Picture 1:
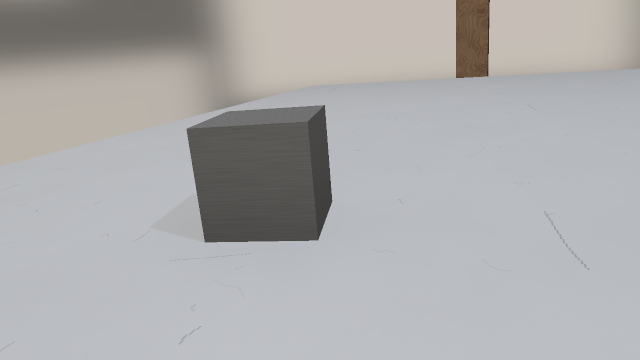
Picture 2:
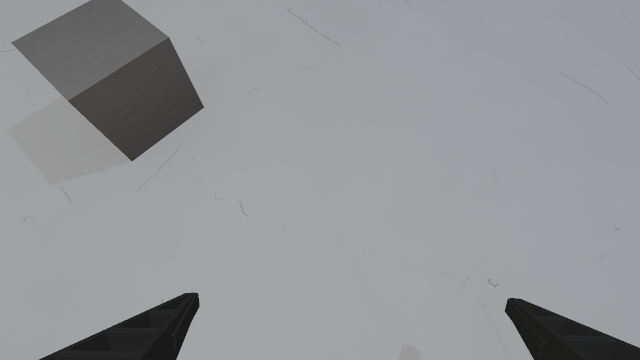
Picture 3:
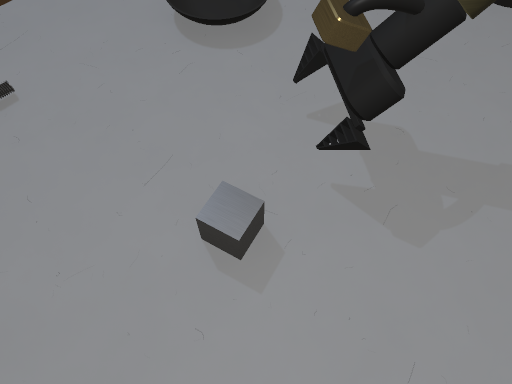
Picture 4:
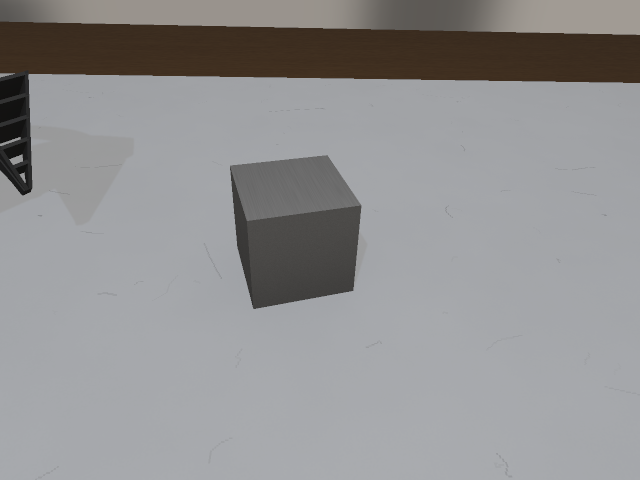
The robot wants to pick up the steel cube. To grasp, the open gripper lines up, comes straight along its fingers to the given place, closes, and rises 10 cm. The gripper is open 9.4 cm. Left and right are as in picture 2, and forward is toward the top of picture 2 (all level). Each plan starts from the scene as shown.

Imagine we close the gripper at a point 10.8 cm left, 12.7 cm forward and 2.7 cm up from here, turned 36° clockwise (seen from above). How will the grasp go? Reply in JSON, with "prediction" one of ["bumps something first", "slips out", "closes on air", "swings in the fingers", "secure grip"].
{"prediction": "closes on air"}

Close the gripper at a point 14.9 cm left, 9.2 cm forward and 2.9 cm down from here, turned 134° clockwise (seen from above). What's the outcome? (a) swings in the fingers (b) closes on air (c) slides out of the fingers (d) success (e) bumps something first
e

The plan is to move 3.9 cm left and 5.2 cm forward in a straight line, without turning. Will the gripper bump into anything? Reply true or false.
false

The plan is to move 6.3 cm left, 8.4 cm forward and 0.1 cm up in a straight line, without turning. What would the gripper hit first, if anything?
The steel cube

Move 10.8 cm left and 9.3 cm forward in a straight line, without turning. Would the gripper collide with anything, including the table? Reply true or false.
false

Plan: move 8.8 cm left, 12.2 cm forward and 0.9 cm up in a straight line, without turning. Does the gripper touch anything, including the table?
Yes.
